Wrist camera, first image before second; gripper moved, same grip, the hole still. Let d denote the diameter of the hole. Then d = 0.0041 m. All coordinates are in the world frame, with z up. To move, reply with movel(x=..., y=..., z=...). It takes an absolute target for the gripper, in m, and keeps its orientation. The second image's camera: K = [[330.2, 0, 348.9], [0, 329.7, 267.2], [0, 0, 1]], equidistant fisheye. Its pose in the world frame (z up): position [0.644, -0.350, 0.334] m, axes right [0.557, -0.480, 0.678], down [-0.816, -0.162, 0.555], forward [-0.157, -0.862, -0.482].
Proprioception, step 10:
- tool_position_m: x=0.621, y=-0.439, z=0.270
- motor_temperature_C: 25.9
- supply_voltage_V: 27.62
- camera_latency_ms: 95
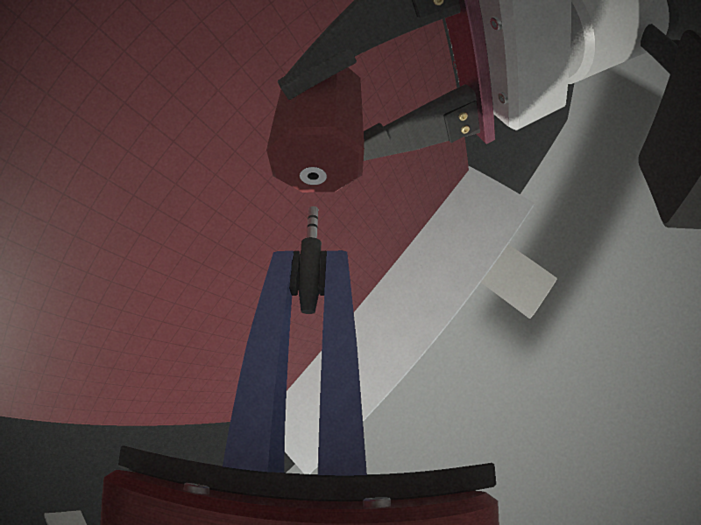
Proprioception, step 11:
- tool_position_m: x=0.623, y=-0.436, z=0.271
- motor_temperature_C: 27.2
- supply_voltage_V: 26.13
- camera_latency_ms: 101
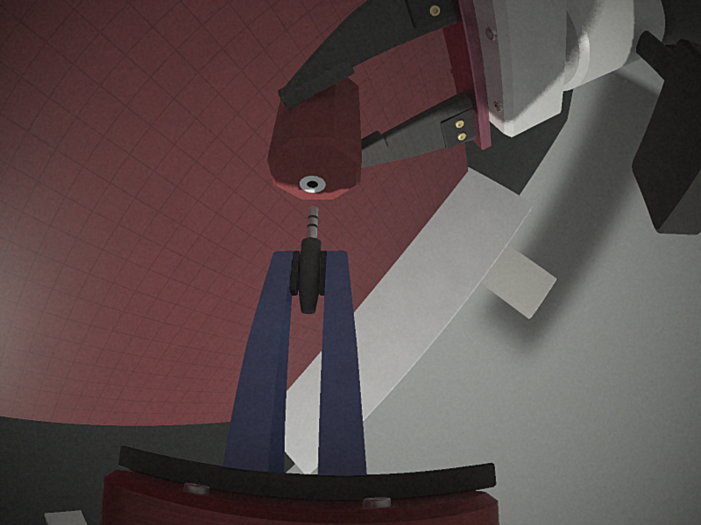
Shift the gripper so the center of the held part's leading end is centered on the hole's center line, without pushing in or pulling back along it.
movel(x=0.625, y=-0.431, z=0.272)
